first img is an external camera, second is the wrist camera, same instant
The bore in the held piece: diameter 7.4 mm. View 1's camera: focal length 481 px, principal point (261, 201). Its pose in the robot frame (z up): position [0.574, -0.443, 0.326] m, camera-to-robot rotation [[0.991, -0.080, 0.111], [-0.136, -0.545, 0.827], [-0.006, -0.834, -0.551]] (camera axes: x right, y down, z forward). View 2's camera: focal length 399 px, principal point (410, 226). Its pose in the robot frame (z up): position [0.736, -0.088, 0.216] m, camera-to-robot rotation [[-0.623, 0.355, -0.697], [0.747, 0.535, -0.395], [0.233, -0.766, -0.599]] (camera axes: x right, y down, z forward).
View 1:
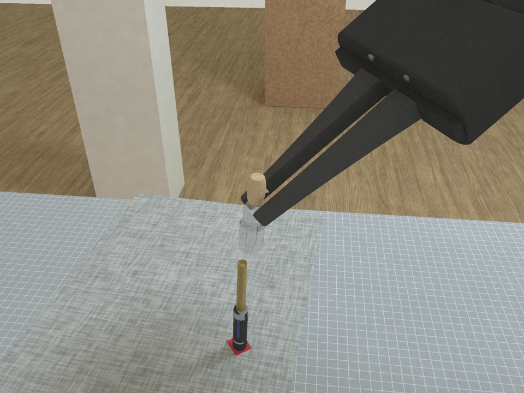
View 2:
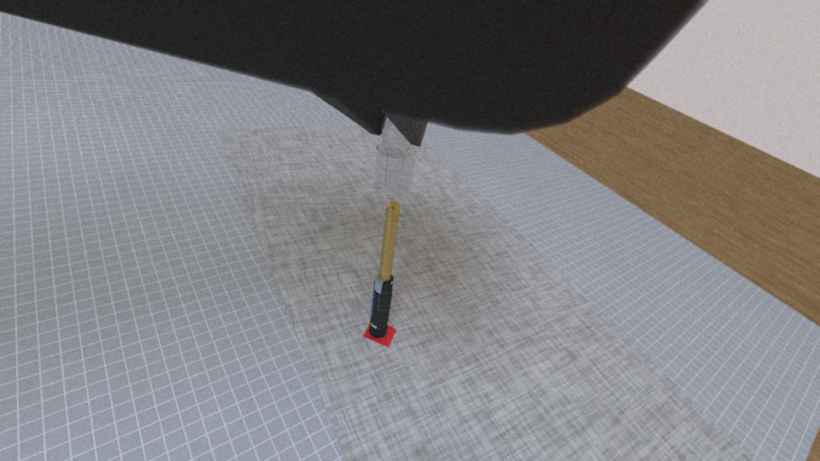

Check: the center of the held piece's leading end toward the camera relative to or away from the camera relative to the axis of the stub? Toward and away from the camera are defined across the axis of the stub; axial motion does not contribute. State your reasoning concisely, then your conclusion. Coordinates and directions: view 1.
View 1: leading end at (250, 245), stub at (242, 261)
View 2: leading end at (392, 185), stub at (393, 203)
Let g be the gap along the axis, d the offset away from view 1's camera, and s the offset to the right in view 1
s ≈ 5.2 mm
In view 1 it looks 11.8 mm out along the axis: 0.69 g + 0.72 d - 0.01 s = 11.8
In view 2 it looks 8.6 mm out along the axis: 0.84 g - 0.39 d - 0.38 s = 8.6
Solving: g = 14.0 mm, d = 3.0 mm
=> Away
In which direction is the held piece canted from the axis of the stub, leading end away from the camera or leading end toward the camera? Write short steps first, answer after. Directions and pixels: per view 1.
Leading end at (250, 245)
50 mm back along its center line: (256, 187)
If it were straight, that would be at (253, 188)
The difference has a component of 1.4 px away from the camera
At about 0.96 px/mm, that's 1.4 / 0.96 = 1.5 mm
Its tail end leans asin(1.5 / 50) = 2° that way, so its leading end points toward the camera
=> Toward
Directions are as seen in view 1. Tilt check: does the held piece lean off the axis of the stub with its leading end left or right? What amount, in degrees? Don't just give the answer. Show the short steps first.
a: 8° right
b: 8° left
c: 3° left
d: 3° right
Leading end at (250, 245)
50 mm back along its center line: (256, 187)
If it were straight, that would be at (253, 188)
The difference has a component of 3.6 px right
At about 1.58 px/mm, that's 3.6 / 1.58 = 2.3 mm
Its tail end leans asin(2.3 / 50) = 3° that way, so its leading end points left
=> c
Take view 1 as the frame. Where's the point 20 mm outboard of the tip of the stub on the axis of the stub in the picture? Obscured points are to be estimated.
(243, 241)
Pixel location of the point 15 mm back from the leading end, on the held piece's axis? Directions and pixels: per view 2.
(395, 157)
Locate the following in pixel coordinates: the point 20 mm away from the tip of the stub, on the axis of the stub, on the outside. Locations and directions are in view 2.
(398, 169)
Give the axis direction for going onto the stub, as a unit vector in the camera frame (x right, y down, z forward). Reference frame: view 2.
[-0.13, 0.80, 0.58]
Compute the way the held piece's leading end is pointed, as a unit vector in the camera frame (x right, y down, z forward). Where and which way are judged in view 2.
[-0.11, 0.77, 0.62]
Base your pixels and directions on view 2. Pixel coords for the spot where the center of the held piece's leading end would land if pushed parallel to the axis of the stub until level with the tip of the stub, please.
(389, 209)
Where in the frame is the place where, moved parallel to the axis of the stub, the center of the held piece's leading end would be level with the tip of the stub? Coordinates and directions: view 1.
(249, 259)
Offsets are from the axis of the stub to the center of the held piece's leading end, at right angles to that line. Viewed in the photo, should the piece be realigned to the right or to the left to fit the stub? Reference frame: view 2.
Right
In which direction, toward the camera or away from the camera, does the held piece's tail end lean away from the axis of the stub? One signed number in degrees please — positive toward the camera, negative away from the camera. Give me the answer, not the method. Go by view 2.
3
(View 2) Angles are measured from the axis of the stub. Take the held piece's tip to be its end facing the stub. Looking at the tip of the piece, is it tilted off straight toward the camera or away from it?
Away
